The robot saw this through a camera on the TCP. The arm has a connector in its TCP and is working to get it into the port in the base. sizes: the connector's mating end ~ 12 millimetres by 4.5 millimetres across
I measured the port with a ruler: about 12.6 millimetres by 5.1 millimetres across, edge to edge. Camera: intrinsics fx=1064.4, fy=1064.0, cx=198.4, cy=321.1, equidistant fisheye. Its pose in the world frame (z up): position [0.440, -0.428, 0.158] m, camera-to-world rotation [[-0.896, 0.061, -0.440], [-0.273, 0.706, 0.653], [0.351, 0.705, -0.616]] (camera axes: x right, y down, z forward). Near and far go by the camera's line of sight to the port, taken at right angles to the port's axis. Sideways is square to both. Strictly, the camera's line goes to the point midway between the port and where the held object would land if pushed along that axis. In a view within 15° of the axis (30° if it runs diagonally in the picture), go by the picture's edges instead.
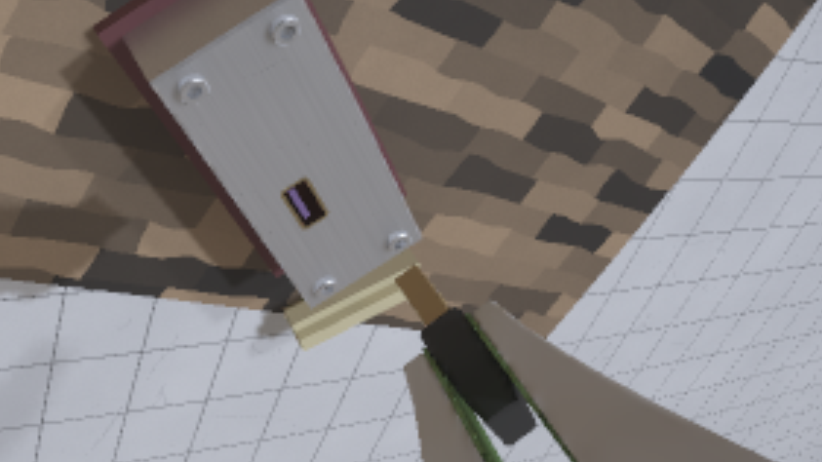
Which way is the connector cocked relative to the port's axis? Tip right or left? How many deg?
1° left

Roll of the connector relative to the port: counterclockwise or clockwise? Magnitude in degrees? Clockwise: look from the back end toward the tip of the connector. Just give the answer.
7° counterclockwise

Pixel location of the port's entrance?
x=305, y=204

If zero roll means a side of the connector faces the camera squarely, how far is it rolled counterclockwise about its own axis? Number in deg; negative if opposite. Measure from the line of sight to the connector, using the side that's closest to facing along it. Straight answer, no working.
3

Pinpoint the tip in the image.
x=417, y=286

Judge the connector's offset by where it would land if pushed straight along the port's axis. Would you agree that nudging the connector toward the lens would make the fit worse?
Yes

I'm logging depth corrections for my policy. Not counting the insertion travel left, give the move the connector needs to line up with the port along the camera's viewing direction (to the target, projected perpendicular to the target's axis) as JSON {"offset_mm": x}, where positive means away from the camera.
{"offset_mm": 13.5}

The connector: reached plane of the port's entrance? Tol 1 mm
no

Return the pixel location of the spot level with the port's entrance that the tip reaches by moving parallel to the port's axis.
x=315, y=140

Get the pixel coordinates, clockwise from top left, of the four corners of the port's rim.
x=282, y=193, x=304, y=179, x=326, y=214, x=305, y=227

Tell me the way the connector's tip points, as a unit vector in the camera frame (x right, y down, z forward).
[-0.36, -0.70, 0.62]

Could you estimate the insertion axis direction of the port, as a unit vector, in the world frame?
[0.00, 0.00, -1.00]

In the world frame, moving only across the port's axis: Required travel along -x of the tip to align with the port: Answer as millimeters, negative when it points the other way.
3.7

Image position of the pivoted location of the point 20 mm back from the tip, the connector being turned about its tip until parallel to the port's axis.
x=476, y=374

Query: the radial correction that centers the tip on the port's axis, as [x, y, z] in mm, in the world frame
[-3.7, 15.6, 0.0]

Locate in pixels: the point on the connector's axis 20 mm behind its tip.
x=477, y=373

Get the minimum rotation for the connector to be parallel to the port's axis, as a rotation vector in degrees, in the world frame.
[0, 1, 0]
